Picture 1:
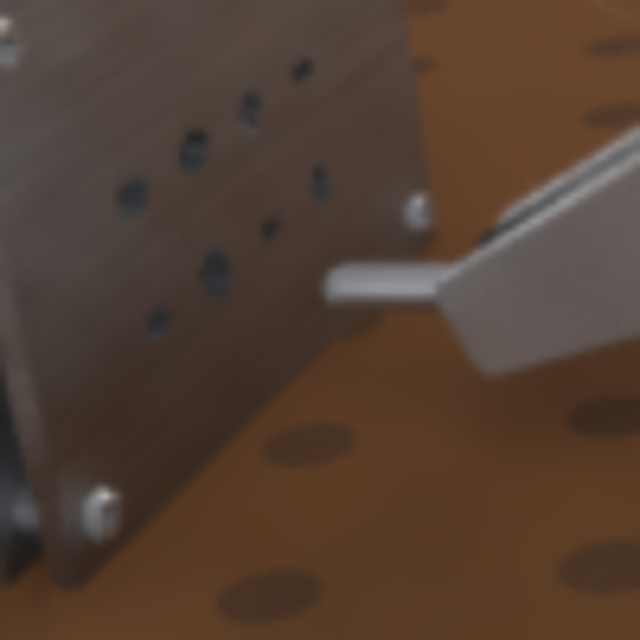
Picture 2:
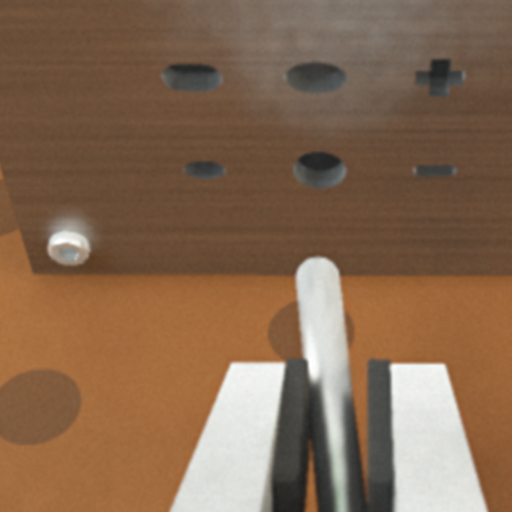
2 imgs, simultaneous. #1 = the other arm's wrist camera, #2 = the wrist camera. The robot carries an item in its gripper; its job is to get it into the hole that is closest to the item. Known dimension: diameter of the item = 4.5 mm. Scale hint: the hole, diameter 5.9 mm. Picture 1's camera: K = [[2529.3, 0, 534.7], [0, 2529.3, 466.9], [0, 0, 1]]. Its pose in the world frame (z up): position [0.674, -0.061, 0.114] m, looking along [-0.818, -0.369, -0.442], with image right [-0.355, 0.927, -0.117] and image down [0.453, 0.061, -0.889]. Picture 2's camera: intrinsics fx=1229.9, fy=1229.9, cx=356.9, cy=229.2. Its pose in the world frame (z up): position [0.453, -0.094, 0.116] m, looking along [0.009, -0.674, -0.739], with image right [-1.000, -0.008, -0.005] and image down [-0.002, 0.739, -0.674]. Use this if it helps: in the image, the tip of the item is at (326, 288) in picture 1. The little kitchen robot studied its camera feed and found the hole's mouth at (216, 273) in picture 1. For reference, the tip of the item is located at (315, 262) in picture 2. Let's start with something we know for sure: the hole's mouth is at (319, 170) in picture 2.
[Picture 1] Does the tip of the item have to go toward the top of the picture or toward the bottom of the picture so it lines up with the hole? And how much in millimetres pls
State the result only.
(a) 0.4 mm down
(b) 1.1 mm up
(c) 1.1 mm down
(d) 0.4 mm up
b
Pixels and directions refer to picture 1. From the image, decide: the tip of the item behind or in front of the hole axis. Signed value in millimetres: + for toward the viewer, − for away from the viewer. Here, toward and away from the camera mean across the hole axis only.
-0.5
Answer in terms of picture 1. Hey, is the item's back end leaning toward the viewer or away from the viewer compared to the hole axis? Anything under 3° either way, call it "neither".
Away
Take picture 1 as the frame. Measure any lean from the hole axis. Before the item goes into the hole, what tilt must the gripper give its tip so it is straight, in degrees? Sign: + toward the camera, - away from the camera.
-6°
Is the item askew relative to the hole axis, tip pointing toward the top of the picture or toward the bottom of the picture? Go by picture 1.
Down
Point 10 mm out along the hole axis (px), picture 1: (301, 276)
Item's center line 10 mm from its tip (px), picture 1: (417, 288)
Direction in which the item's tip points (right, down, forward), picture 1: [-0.96, -0.02, 0.27]
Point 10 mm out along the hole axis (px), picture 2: (316, 236)
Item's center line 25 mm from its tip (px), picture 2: (337, 468)
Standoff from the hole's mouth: 12.6 mm
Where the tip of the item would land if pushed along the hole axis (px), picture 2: (319, 178)
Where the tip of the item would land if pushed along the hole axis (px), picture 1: (218, 284)
